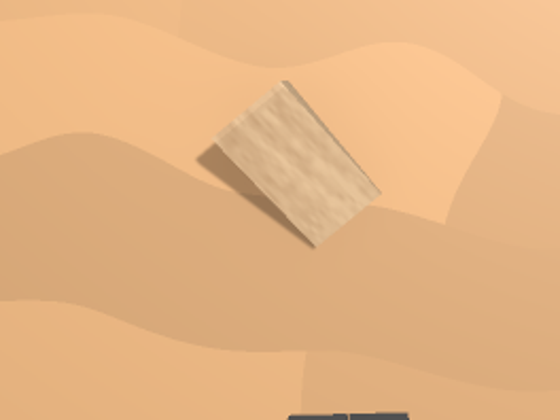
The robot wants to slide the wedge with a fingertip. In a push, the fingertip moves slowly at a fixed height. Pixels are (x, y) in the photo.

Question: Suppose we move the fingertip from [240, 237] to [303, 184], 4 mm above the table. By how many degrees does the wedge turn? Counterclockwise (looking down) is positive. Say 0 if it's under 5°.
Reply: 37
